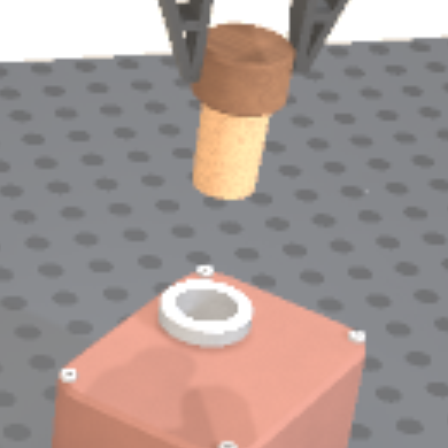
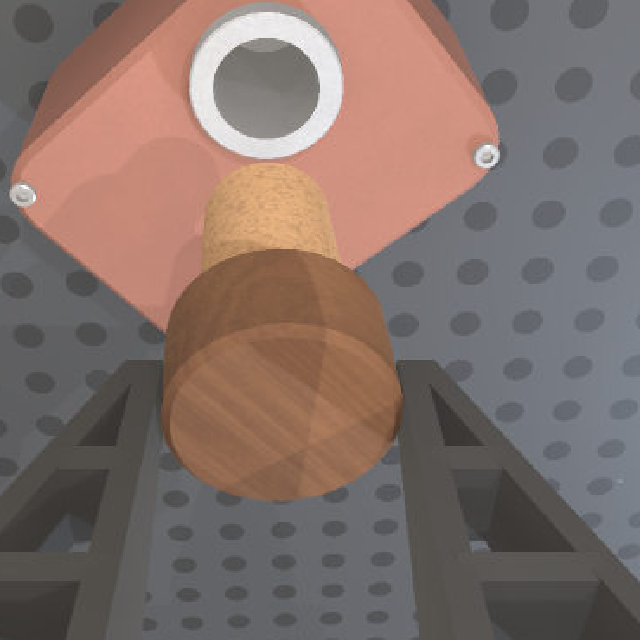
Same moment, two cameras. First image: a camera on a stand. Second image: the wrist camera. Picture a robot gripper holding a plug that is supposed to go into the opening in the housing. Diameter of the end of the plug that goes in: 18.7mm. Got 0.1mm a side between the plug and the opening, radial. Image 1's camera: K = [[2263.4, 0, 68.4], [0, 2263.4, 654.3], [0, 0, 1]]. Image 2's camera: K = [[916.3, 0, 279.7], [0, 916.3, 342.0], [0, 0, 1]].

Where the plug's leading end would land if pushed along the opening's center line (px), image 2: (263, 96)
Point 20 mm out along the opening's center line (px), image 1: (215, 245)
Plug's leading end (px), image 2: (266, 218)

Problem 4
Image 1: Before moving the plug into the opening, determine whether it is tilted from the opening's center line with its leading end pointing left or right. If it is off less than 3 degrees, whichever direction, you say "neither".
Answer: neither
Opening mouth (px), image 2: (266, 90)
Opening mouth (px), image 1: (206, 305)
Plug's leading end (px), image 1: (223, 183)
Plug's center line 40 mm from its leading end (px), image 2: (282, 410)
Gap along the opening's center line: 41 mm
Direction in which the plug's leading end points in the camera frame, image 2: [-0.05, -0.63, 0.77]
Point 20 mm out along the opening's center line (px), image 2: (268, 142)

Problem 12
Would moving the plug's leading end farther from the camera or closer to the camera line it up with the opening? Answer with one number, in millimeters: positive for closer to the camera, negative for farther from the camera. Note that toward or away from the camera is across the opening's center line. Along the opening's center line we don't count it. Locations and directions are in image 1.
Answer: -1

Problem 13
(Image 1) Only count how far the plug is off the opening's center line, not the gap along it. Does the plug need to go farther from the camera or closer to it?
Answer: Farther from the camera, by 1 mm.
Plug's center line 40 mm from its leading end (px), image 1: (245, 51)
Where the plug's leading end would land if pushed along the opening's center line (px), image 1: (206, 307)

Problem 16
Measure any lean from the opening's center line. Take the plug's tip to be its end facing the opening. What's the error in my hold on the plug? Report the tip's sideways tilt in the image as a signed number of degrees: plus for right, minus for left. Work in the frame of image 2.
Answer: -2°

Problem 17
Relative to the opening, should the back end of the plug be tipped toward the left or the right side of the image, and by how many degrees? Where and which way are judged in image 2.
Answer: Toward the left side, 2 degrees
